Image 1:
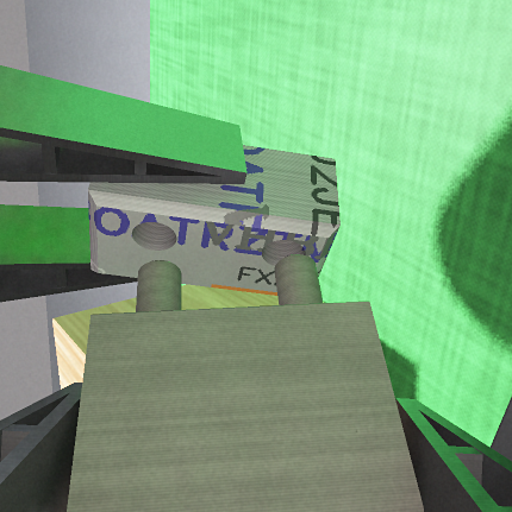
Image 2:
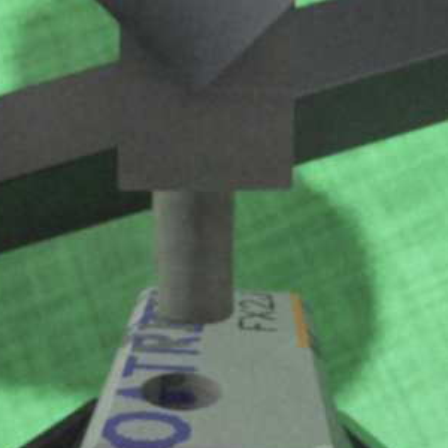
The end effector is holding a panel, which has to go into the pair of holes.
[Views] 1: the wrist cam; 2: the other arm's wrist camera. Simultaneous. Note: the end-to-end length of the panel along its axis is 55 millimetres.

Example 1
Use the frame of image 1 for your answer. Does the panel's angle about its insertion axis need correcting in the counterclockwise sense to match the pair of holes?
No.

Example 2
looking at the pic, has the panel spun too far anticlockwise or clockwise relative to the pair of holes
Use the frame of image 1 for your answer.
anticlockwise
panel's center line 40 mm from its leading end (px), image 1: (241, 463)

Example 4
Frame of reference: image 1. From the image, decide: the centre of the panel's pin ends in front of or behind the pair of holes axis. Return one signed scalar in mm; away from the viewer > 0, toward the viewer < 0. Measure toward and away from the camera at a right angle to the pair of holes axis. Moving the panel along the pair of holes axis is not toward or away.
0

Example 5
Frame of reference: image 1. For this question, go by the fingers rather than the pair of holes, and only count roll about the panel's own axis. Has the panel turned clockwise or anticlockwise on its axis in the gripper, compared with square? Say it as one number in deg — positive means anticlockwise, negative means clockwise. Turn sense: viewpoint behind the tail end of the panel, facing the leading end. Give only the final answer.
0
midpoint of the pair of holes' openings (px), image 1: (219, 245)
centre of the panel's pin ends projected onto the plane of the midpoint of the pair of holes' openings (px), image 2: (185, 335)

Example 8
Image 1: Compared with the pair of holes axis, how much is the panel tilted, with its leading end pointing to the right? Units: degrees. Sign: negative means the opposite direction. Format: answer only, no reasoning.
-7

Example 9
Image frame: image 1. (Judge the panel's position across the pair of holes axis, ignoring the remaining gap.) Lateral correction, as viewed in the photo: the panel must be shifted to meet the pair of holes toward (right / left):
Left

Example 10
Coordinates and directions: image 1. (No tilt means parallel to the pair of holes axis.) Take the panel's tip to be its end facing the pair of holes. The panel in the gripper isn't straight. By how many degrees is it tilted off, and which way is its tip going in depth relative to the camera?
2°, tip away from the camera
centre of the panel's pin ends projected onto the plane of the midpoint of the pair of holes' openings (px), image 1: (229, 244)
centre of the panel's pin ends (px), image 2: (188, 290)
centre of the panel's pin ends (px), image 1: (227, 268)
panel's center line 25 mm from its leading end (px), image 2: (190, 103)
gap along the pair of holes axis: 6 mm
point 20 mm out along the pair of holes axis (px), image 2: (196, 193)
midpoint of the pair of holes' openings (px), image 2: (189, 342)
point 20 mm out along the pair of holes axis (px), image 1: (211, 326)

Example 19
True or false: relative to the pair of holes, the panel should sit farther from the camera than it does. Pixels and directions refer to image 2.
False

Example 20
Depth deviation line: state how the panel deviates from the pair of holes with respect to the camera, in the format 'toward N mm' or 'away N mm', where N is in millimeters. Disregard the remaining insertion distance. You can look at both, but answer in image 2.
away 2 mm
